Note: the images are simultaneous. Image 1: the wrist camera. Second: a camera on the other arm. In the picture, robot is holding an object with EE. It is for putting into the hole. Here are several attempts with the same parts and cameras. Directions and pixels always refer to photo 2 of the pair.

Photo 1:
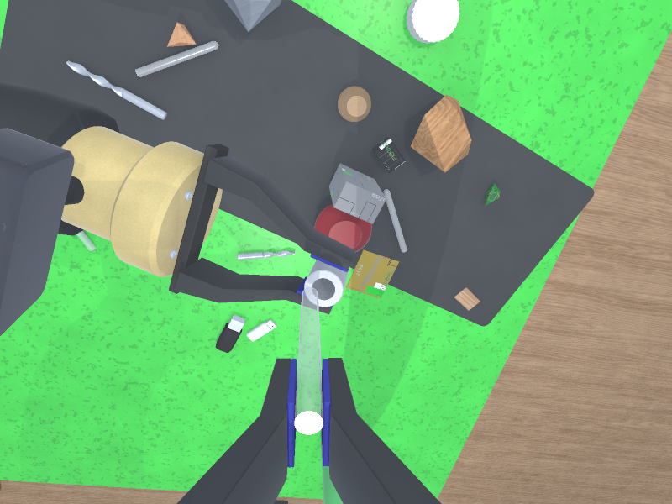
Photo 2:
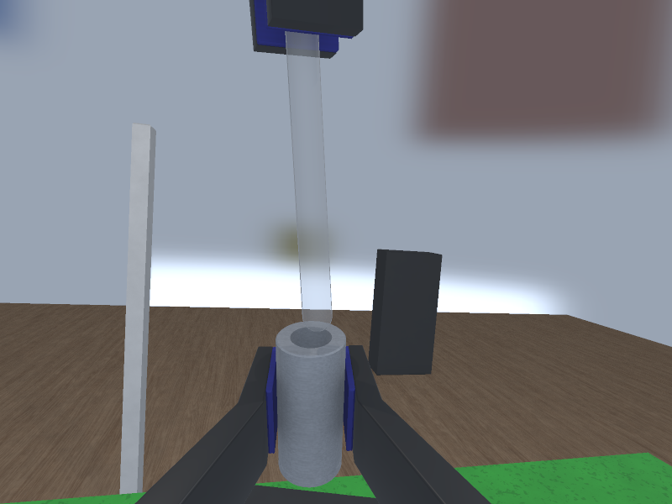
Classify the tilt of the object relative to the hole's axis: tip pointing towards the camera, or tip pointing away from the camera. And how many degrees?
towards, 9°
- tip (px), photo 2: [318, 330]
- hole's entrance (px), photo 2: [311, 336]

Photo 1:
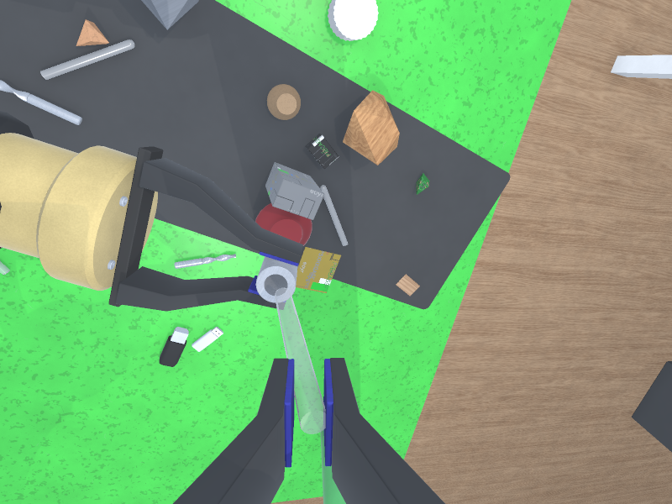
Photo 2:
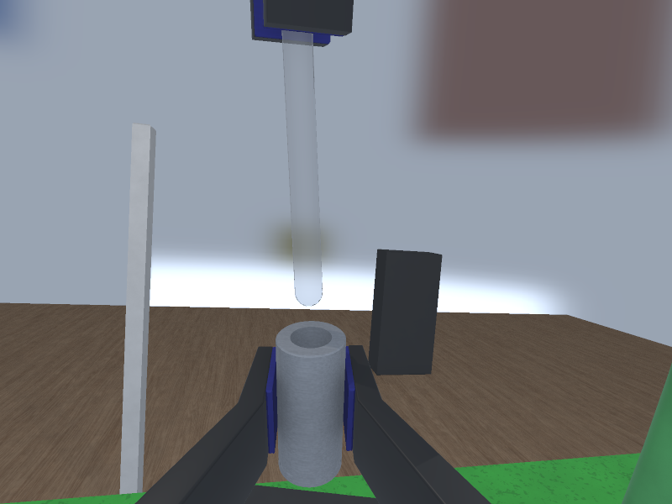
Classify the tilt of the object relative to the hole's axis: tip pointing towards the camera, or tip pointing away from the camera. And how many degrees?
towards, 9°
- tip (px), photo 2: [309, 305]
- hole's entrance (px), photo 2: [311, 336]

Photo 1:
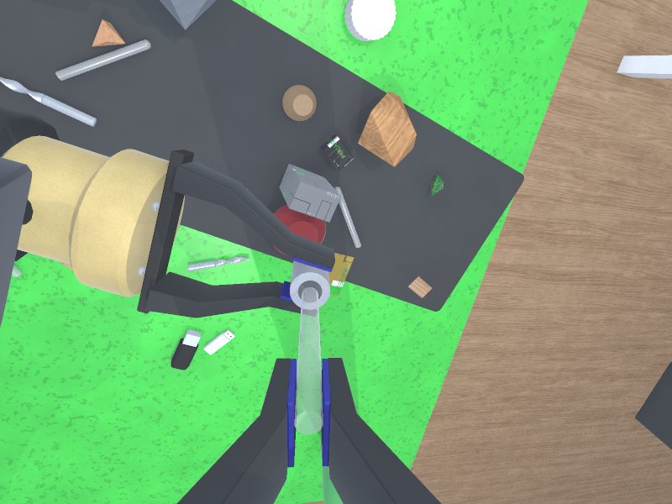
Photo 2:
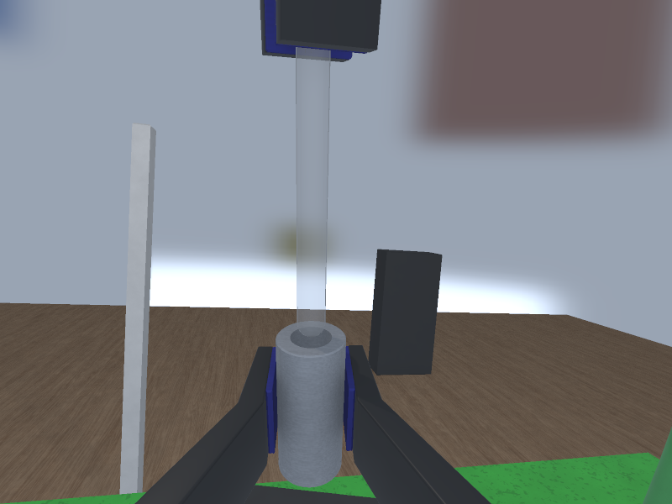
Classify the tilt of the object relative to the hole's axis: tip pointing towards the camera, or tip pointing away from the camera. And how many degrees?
0°
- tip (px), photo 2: [311, 335]
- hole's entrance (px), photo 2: [311, 336]

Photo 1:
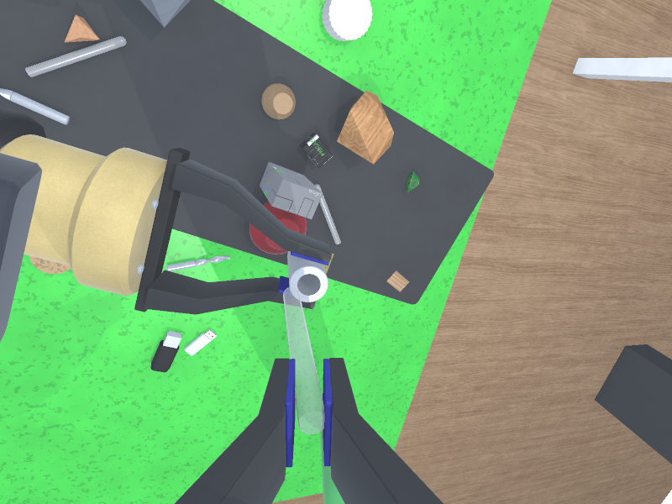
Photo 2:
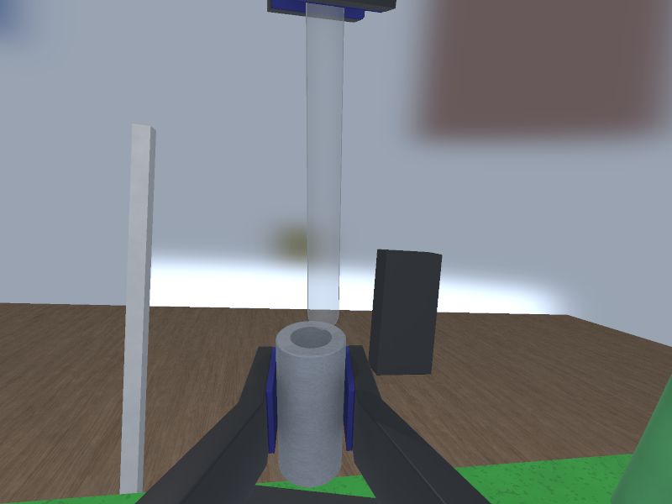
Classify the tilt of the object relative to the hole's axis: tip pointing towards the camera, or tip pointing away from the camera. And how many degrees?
towards, 2°
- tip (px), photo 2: [323, 327]
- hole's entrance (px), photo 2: [311, 336]
